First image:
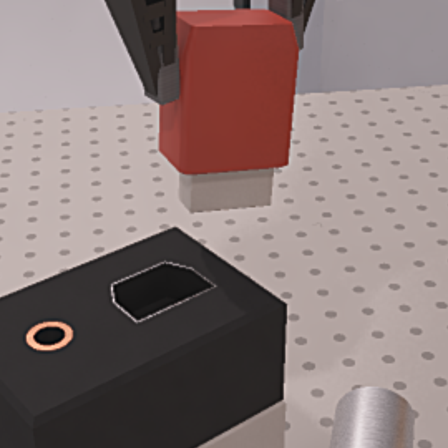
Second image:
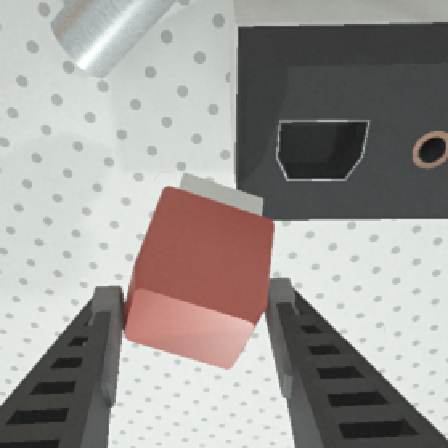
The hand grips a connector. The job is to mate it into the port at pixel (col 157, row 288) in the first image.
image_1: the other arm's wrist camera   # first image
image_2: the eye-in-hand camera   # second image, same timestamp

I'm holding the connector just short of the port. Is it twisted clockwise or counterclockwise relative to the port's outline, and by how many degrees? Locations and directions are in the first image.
Clockwise, 17.4 degrees.
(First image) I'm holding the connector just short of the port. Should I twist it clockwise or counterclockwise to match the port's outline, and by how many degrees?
Counterclockwise, 17.4 degrees.
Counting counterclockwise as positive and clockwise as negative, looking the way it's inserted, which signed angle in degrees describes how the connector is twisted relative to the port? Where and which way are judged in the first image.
-17.4°
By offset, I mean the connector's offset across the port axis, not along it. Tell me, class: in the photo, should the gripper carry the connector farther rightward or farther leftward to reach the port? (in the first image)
It should carry it farther leftward.
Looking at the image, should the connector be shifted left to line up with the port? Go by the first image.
Yes
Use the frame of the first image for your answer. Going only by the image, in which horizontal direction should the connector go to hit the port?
Leftward
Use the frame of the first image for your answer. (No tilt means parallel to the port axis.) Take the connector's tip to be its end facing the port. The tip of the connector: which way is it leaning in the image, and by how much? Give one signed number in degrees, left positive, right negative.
4.0°
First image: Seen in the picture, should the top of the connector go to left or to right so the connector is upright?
left
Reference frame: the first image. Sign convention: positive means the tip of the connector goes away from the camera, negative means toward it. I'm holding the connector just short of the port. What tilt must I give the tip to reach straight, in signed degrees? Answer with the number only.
7.9
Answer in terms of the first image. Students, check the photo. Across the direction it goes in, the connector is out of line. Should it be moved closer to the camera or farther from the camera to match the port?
Closer
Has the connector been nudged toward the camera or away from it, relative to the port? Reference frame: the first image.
Away from it
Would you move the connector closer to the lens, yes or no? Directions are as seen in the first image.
Yes
